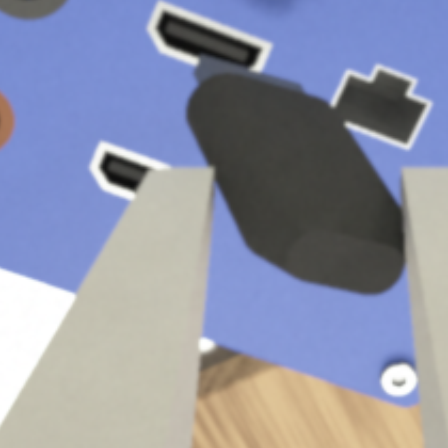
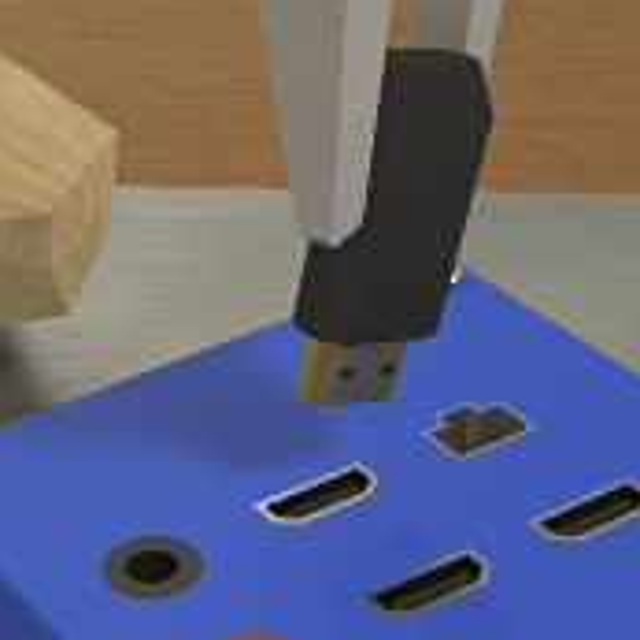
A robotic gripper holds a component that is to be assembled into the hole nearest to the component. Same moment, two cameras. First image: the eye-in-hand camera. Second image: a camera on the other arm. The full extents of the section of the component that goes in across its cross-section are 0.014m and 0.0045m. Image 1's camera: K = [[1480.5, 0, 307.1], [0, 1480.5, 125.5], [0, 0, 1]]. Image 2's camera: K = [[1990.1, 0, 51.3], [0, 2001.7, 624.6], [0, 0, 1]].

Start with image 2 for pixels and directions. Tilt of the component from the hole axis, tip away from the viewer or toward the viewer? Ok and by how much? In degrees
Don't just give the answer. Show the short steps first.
If it were straight, the component would be seen about 57° from end-on
It's seen about 68° from end-on
Its rear end leans 68 - 57 = 11° away from the viewer, so its tip points toward the viewer
Answer: toward, 11°
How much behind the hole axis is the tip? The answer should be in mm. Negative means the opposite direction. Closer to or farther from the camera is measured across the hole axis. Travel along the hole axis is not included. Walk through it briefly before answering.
Image 2: tip at (348, 396), hole at (321, 496)
Image 1: tip at (243, 83), hole at (206, 44)
Let g be the gap along the axis, d the offset away from image 2's camera, and s the offset to the right in image 2
s ≈ 3.0 mm
In image 2 it looks 12.2 mm out along the axis: 0.81 g + 0.58 d = 12.2
In image 1 it looks 4.9 mm across the axis (right is positive): 0.82 d + 0.58 s = 4.9
Solving: g = 12.3 mm, d = 3.9 mm
Answer: 3.9
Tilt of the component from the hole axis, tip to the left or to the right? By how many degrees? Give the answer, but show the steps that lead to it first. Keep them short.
Tip at (348, 396)
30 mm back along its center line: (406, 157)
If it were straight, that would be at (354, 170)
The difference has a component of 51.8 px to the right
At about 8.87 px/mm, that's 51.8 / 8.87 = 5.8 mm
Its rear end leans asin(5.8 / 30) = 11° that way, so its tip points to the left
Answer: left, 11°
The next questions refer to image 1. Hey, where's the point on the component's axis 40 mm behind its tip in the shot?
(341, 255)
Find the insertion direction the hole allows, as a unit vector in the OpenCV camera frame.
[-0.04, -0.41, 0.91]
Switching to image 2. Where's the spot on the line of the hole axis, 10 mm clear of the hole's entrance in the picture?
(323, 429)
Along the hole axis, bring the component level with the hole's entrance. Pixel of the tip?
(346, 478)
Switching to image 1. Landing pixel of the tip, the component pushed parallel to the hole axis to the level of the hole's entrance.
(243, 48)
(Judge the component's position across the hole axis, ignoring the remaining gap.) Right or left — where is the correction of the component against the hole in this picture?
Left
